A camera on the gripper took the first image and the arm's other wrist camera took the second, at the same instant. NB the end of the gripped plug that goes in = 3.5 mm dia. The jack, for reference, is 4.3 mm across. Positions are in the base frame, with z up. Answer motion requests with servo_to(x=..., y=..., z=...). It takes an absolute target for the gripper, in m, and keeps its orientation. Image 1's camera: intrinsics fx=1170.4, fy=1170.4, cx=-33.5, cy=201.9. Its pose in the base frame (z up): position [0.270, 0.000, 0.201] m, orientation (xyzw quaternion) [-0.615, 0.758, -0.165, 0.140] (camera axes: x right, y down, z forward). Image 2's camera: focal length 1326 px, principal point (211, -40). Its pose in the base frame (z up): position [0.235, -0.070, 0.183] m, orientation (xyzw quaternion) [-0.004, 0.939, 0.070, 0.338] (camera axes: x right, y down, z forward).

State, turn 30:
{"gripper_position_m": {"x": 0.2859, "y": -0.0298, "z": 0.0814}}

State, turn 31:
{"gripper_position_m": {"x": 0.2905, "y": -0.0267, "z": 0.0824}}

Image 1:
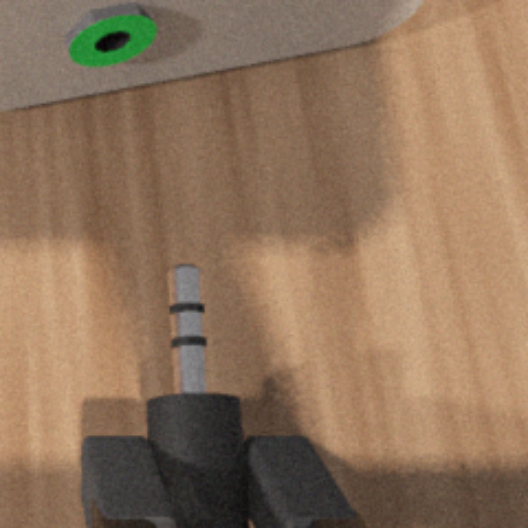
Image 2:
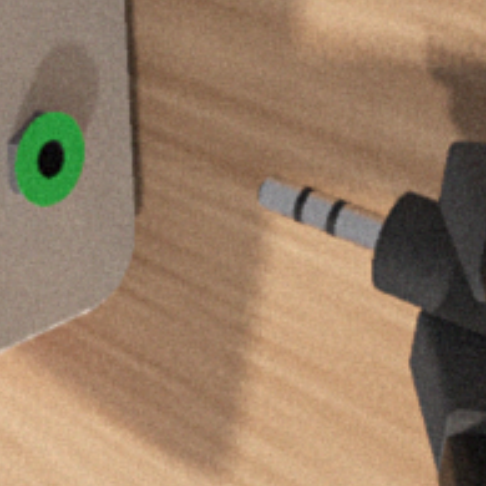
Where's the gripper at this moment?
{"x": 0.2905, "y": -0.0267, "z": 0.0824}

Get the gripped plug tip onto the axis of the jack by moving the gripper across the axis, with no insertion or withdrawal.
servo_to(x=0.2905, y=-0.0260, z=0.0844)

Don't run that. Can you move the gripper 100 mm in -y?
servo_to(x=0.2905, y=-0.1267, z=0.0824)
